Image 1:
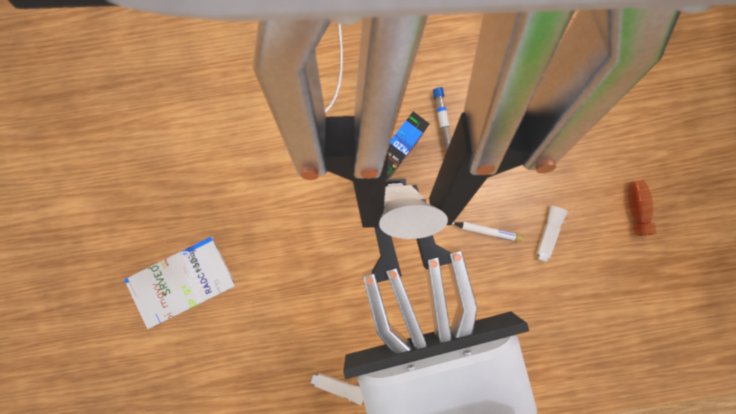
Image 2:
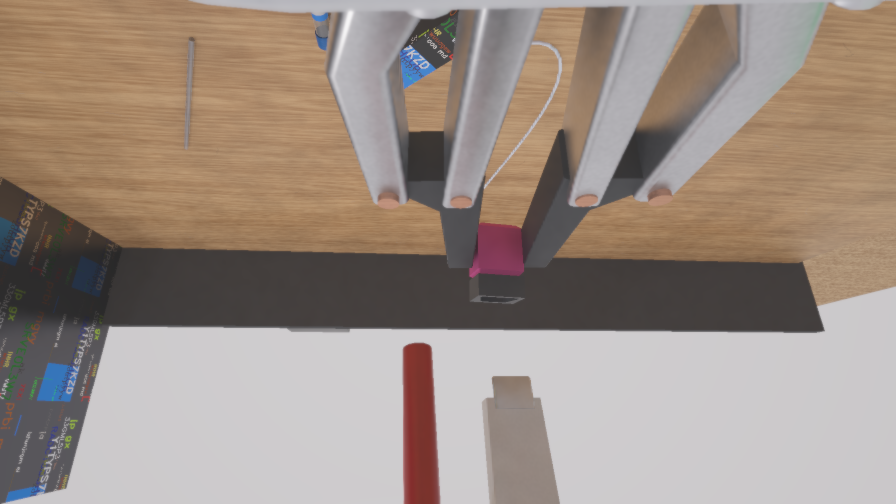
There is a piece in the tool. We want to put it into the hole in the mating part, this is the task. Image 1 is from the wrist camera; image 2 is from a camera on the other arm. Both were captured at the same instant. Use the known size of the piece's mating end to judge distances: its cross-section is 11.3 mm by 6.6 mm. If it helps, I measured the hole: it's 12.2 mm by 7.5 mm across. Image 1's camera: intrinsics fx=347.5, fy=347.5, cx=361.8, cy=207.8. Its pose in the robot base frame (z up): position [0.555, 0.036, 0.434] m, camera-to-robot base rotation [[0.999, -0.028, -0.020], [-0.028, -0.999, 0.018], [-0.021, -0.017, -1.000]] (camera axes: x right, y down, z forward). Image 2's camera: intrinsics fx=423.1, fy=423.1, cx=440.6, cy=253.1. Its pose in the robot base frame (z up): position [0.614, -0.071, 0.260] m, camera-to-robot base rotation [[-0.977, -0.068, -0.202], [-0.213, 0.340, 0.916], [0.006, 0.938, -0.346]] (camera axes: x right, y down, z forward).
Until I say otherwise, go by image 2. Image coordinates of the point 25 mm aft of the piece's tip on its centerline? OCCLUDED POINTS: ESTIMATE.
[521, 477]
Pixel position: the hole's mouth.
[496, 299]
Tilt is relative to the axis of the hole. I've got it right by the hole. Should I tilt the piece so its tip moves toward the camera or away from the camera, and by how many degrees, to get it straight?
Tip toward the camera, 15°
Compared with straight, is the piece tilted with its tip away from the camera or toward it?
It's tilted with its tip away from the camera.
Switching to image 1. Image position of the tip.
[395, 189]
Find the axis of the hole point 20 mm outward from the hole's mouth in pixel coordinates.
[396, 182]
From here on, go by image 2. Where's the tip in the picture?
[508, 379]
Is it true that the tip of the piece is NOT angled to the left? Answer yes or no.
no
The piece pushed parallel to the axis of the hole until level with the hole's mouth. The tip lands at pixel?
[505, 297]
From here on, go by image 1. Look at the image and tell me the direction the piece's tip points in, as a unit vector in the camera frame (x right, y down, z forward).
[0.00, -0.21, 0.98]
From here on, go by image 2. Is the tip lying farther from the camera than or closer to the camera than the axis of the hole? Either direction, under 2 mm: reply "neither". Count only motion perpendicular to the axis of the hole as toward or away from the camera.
closer
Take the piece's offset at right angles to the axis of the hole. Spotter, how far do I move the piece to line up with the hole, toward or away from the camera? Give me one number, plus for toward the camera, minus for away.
-3.7 mm
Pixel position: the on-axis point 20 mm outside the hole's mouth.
[498, 366]
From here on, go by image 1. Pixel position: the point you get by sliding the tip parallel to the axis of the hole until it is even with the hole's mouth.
[392, 194]
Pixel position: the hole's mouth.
[393, 187]
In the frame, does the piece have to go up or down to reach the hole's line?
It has to go up in the frame.
